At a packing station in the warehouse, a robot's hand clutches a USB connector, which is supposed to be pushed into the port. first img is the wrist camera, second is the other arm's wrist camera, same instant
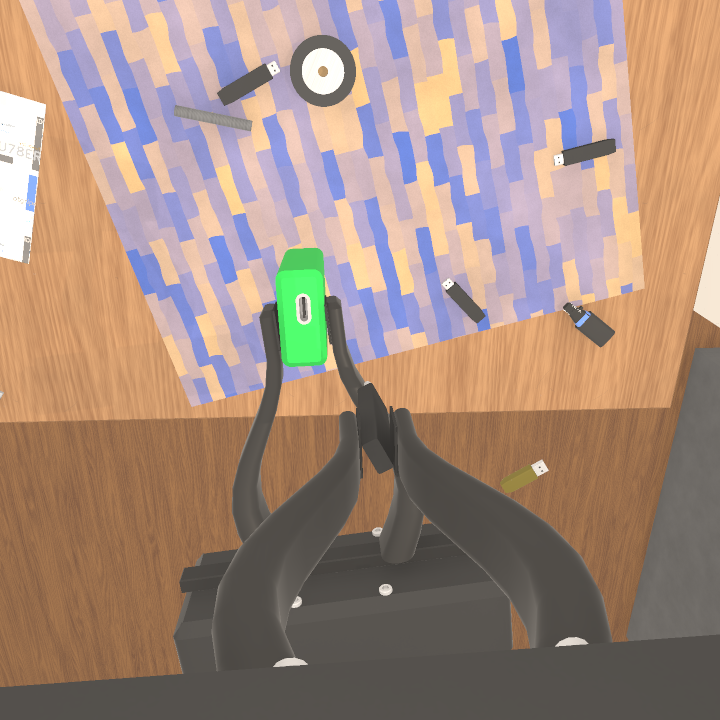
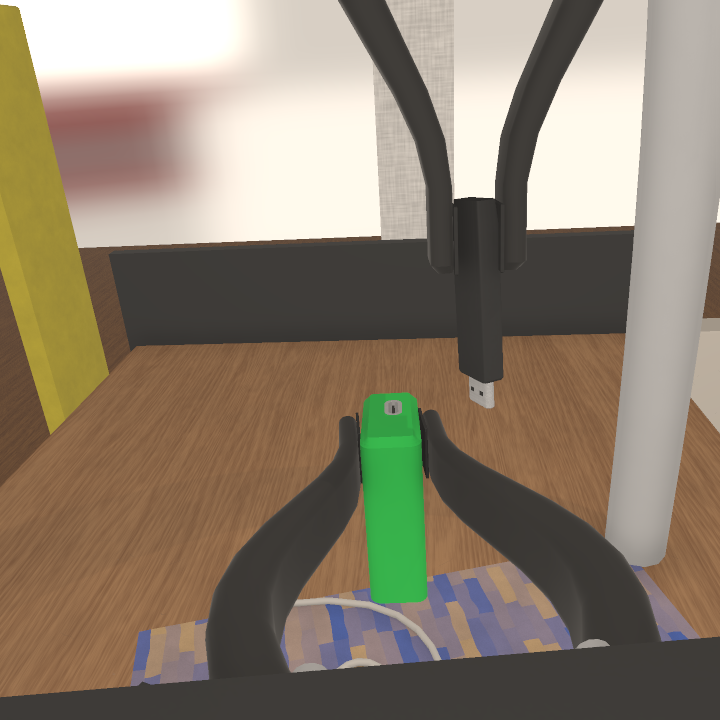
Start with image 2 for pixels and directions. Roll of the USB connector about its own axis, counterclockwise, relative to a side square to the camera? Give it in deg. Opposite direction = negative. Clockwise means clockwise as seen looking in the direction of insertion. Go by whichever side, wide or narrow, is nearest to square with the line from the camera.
33
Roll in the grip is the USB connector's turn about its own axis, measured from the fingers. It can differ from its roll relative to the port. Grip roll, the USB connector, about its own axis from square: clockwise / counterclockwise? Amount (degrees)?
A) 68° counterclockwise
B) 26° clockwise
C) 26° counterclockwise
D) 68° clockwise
C
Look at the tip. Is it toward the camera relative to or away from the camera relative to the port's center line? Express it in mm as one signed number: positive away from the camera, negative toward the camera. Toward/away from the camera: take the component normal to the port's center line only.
-25.5
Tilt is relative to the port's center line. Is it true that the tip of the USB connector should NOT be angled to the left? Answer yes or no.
no
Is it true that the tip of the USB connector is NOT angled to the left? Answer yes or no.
yes
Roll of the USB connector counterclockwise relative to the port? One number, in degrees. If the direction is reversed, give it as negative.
26
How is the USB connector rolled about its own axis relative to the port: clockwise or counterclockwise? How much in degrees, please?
Counterclockwise, 26°
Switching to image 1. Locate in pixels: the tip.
(371, 391)
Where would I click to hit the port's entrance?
(303, 309)
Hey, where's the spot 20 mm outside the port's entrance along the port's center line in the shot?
(301, 324)
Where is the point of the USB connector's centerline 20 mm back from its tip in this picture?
(373, 415)
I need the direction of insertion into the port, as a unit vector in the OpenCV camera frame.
[-0.06, -0.31, 0.95]
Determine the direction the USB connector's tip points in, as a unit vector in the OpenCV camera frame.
[-0.03, -0.31, 0.95]
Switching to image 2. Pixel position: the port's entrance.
(393, 407)
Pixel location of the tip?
(481, 402)
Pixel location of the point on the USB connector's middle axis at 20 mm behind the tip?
(478, 321)
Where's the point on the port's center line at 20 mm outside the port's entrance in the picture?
(389, 339)
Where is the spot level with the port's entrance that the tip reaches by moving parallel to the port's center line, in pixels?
(482, 446)
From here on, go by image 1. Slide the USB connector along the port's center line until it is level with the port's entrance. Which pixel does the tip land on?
(369, 379)
